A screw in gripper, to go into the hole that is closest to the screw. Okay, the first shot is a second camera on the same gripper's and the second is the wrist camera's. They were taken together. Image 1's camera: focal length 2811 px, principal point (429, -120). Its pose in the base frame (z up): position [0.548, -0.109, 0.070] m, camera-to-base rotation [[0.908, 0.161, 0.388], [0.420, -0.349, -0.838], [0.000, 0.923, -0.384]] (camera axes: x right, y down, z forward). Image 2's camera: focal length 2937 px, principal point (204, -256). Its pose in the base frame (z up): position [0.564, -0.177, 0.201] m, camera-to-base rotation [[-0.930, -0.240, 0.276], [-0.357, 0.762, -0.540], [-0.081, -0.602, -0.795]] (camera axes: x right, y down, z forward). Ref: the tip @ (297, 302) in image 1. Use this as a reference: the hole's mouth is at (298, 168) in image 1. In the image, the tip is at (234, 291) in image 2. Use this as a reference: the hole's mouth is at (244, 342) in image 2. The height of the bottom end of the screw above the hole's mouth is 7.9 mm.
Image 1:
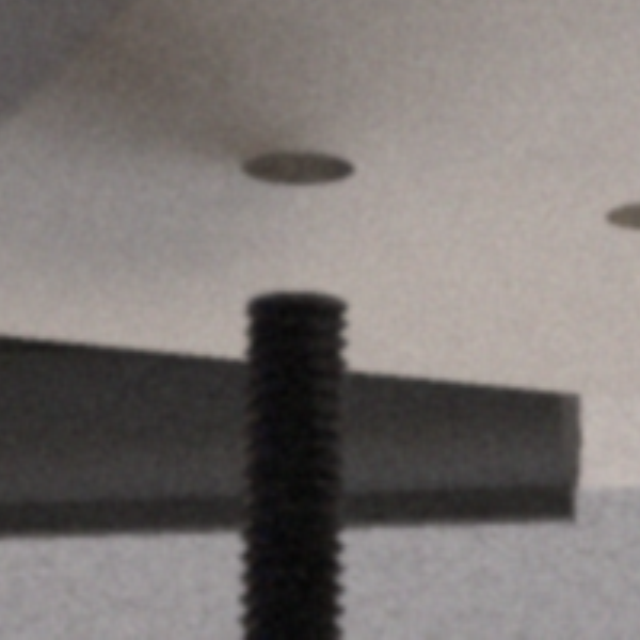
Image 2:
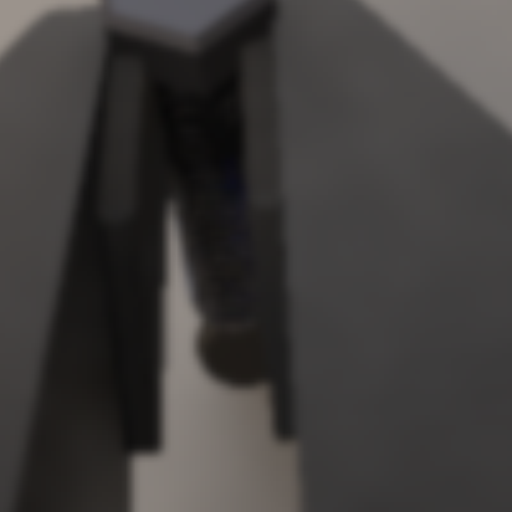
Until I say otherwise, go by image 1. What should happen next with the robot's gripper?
It's lined up and straight, so push it straight in.
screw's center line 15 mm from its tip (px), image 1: (292, 574)
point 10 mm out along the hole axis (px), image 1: (294, 340)
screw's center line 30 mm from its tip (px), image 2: (195, 46)
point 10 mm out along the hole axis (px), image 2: (233, 273)
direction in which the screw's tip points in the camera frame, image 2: [0.08, 0.60, 0.79]
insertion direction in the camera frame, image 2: [0.08, 0.60, 0.79]
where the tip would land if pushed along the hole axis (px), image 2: (243, 345)
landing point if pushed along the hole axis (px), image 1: (299, 168)
